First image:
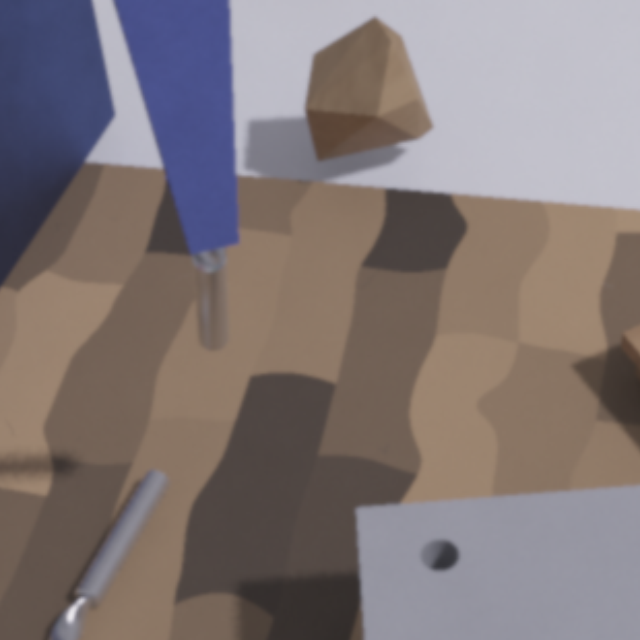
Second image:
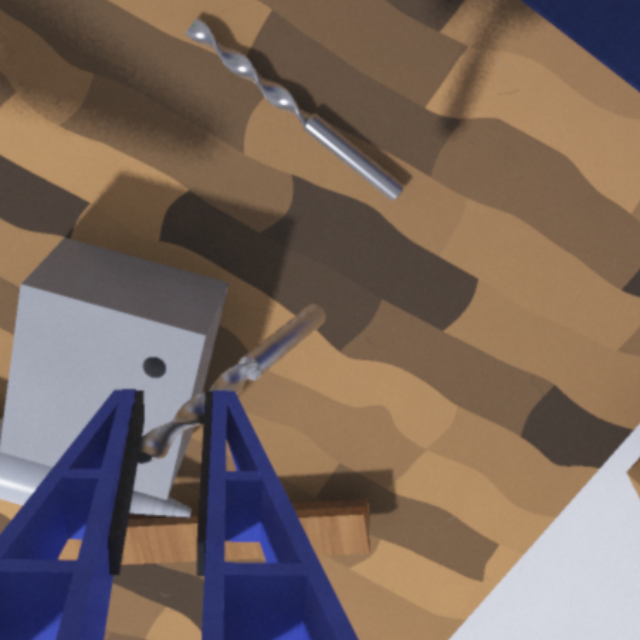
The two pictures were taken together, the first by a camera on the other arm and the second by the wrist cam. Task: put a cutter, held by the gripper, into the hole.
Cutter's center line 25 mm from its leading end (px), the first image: (209, 256)
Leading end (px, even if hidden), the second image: (315, 314)
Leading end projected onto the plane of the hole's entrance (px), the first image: (225, 407)
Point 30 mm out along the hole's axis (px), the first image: (434, 403)
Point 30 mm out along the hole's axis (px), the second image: (117, 439)
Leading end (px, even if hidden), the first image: (213, 338)
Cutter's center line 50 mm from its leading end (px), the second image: (165, 436)
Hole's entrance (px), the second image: (154, 367)
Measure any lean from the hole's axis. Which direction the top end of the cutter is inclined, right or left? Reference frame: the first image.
It is inclined to the right.
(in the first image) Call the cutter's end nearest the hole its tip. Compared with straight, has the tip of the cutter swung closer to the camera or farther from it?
farther
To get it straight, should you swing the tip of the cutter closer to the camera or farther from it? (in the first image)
closer
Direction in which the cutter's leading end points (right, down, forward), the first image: [-0.08, 0.41, 0.91]
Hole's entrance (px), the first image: (439, 555)
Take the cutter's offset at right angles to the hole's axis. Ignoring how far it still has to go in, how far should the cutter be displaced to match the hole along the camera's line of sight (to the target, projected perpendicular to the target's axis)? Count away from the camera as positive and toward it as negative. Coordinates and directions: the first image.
-30.8 mm
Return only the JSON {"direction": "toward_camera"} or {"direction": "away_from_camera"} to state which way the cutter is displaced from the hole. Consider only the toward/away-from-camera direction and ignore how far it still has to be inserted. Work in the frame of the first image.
{"direction": "away_from_camera"}
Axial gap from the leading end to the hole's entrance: 1.45 cm
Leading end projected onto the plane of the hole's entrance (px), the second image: (322, 285)
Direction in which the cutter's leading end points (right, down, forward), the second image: [0.52, -0.41, 0.75]
